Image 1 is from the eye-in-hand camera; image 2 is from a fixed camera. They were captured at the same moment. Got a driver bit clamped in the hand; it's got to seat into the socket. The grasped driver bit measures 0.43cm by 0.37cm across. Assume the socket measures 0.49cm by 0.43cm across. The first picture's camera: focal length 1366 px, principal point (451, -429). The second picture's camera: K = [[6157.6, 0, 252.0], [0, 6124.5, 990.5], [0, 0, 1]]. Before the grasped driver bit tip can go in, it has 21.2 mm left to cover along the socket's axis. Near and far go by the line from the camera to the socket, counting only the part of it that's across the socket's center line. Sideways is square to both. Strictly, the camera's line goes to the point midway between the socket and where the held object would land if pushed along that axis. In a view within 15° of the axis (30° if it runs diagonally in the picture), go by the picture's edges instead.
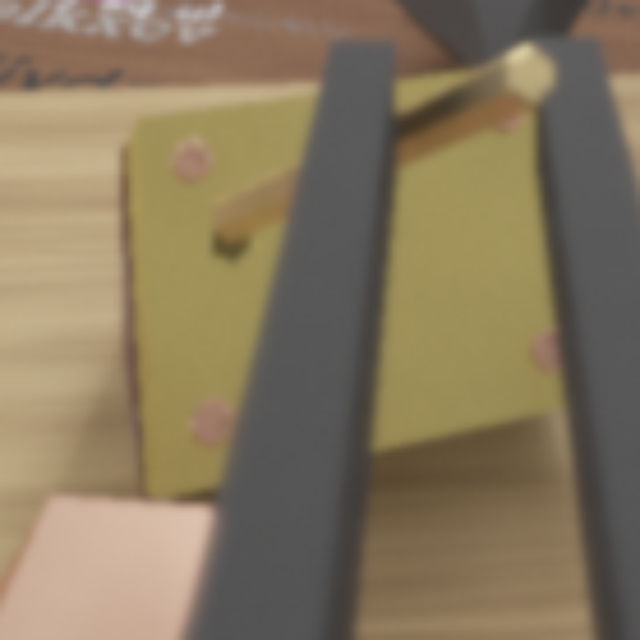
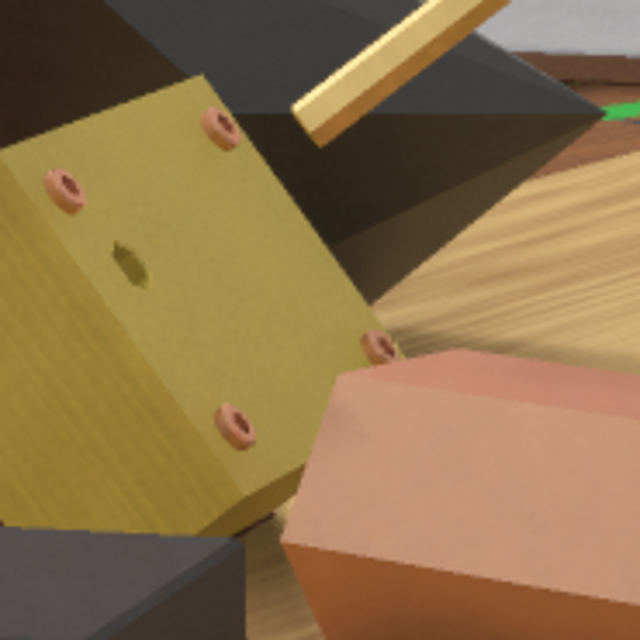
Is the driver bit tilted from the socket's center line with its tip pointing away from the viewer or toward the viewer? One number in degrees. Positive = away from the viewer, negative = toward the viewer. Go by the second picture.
-16.4

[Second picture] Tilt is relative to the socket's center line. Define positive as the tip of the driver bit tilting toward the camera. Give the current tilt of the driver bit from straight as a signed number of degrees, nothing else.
16.4

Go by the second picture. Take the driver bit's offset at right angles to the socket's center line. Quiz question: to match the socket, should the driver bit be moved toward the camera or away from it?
Away from it

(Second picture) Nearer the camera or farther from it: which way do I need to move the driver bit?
Farther from it.
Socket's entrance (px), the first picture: (231, 238)
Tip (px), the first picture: (230, 218)
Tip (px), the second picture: (305, 127)
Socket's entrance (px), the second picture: (132, 266)
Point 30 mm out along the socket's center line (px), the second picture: (395, 60)
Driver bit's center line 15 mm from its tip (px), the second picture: (449, 17)
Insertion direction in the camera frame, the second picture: [-0.73, 0.52, 0.44]
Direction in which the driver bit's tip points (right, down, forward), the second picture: [-0.79, 0.59, 0.17]
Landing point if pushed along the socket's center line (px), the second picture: (120, 272)
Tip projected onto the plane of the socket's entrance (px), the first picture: (205, 243)

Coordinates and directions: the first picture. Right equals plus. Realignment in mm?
2.8 mm

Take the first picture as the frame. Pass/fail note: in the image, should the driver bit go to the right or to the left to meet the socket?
To the right
